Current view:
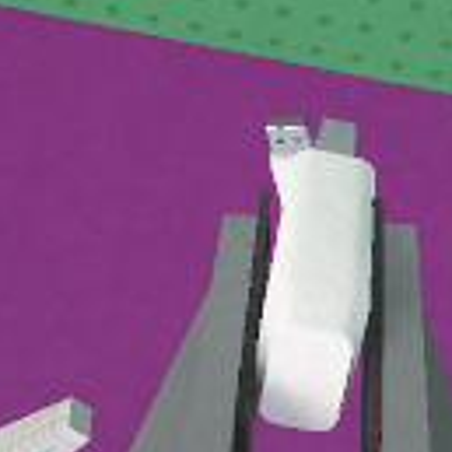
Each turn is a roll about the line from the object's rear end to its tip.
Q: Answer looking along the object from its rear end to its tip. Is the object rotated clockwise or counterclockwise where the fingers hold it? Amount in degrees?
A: 7° clockwise
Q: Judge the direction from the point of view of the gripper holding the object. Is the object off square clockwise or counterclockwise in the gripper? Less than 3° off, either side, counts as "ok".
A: Clockwise
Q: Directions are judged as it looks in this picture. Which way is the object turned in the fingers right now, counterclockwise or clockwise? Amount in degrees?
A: 7° clockwise
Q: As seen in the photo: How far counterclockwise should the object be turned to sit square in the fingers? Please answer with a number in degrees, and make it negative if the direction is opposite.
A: 7
